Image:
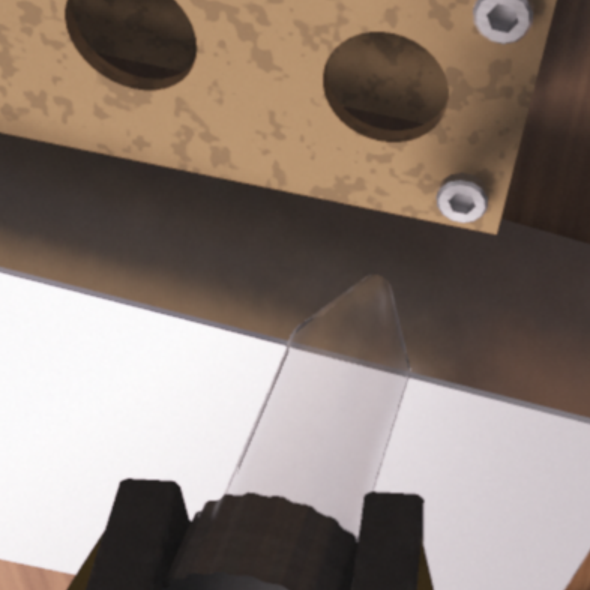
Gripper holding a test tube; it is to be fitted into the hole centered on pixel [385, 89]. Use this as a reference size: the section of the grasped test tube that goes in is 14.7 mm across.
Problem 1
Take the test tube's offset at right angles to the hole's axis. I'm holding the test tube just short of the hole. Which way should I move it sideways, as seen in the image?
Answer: Left.

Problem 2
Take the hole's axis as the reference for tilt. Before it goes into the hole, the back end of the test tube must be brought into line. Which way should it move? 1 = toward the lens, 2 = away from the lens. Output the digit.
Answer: 1

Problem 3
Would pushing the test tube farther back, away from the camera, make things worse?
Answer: Yes

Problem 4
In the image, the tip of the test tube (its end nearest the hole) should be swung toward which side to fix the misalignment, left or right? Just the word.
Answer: left
